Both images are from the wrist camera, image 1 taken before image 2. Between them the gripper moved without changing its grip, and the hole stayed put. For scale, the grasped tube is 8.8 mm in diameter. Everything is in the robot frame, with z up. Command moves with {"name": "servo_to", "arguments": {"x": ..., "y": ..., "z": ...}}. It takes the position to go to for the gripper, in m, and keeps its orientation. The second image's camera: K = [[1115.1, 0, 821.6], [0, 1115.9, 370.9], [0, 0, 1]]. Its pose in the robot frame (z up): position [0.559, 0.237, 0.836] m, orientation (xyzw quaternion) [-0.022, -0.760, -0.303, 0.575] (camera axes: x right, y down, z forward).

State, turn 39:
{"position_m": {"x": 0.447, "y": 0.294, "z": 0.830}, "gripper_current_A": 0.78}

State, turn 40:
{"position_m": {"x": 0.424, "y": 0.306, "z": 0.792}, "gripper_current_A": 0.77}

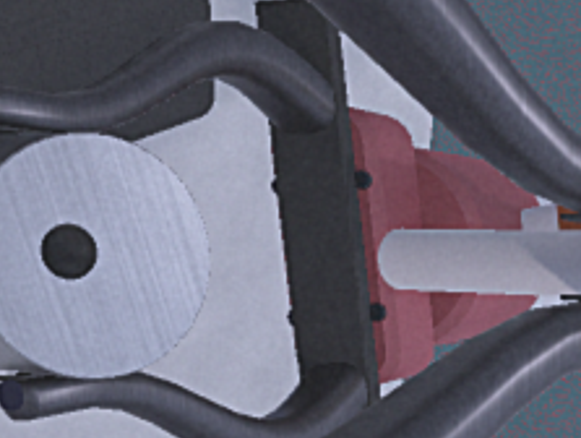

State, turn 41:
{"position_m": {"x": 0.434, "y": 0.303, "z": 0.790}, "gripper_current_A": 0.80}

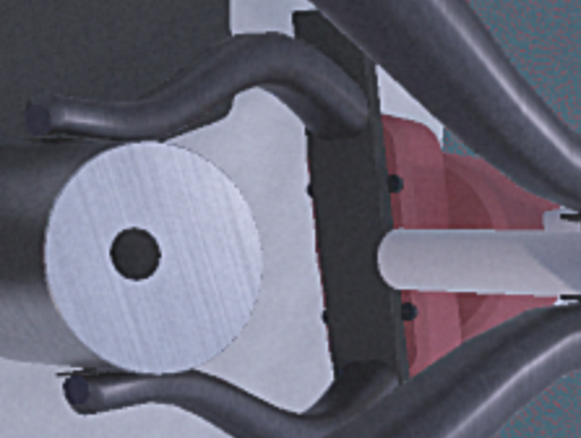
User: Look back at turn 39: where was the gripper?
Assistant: {"x": 0.447, "y": 0.294, "z": 0.830}
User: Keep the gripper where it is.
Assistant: {"name": "servo_to", "arguments": {"x": 0.434, "y": 0.303, "z": 0.790}}
